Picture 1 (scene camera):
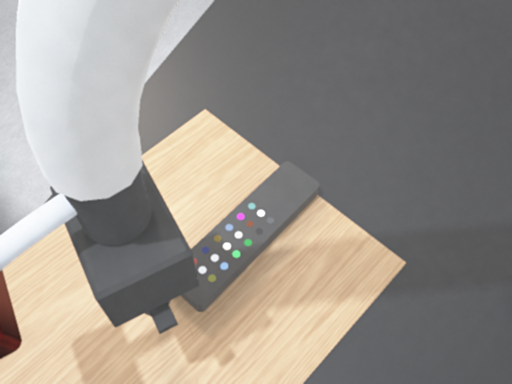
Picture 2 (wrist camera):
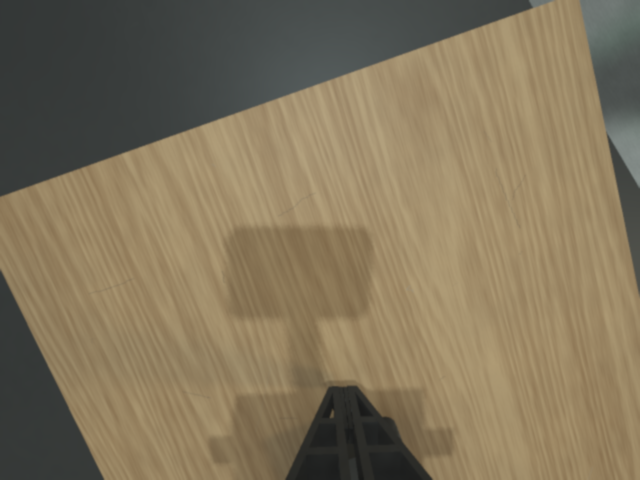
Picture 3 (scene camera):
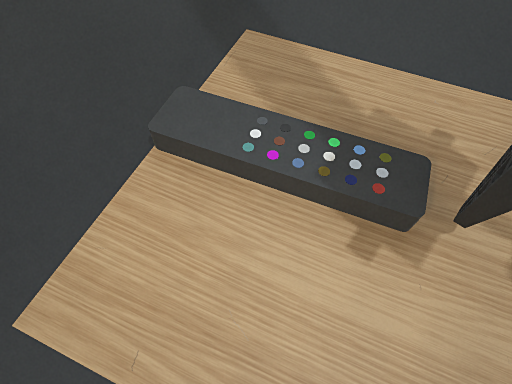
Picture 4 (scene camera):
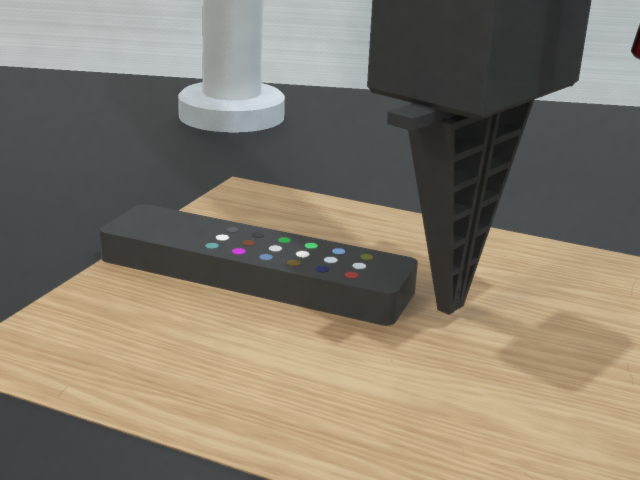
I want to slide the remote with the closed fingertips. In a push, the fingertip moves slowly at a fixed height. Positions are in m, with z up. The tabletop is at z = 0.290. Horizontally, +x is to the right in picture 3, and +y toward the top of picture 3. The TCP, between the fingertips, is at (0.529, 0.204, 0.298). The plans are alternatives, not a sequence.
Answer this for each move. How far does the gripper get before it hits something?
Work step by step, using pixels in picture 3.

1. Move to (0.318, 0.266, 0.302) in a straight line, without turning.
Path of the gripper's tip: (463, 217) to (117, 127)
Height above the table: 0.008 m to 0.012 m
After 0.018 m, a finger hits the remote at (425, 206).
Answer: About 0.018 m

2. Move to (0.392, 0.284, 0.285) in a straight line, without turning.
Path of the gripper's tip: (463, 217) to (232, 127)
Height above the table: 0.008 m to -0.005 m
After 0.018 m, a finger hits the remote at (426, 201).
Answer: About 0.018 m

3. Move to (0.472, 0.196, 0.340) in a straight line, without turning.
Path of the gripper's tip: (463, 217) to (397, 189)
Height above the table: 0.008 m to 0.050 m
Nothing is in the way.
Answer: All the way

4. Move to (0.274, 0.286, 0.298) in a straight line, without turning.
Path of the gripper's tip: (463, 217) to (62, 110)
Height above the table: 0.008 m to 0.008 m
After 0.018 m, a finger hits the remote at (425, 206).
Answer: About 0.018 m
